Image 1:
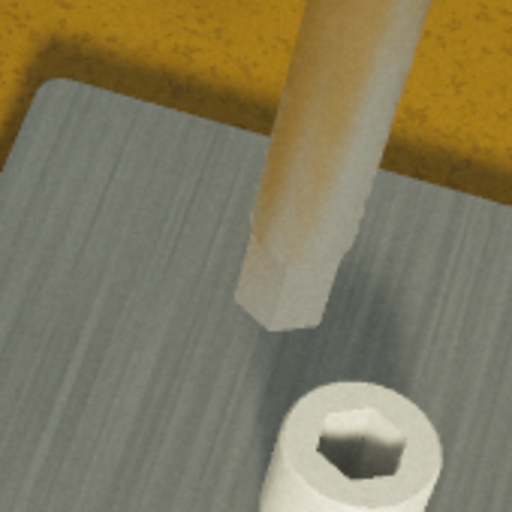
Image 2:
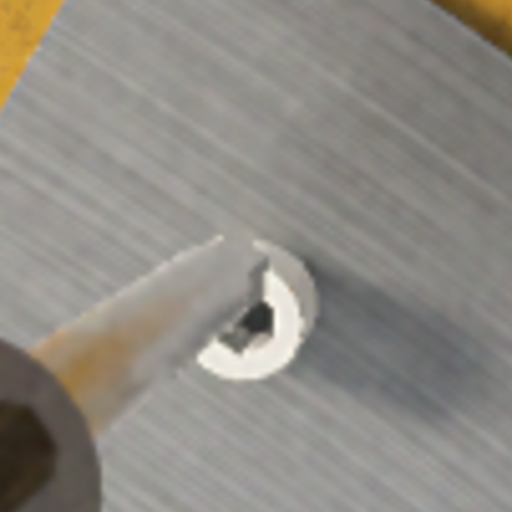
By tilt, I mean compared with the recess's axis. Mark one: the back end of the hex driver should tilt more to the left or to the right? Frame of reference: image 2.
right
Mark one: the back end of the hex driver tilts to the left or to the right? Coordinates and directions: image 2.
left
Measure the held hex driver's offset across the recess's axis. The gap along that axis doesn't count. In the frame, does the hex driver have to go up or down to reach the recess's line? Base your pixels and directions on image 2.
It has to go down in the frame.
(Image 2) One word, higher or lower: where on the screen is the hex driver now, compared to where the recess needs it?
higher
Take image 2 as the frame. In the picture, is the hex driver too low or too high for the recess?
It's too high in the picture.
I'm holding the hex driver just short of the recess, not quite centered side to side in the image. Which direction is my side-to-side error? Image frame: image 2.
Rightward.
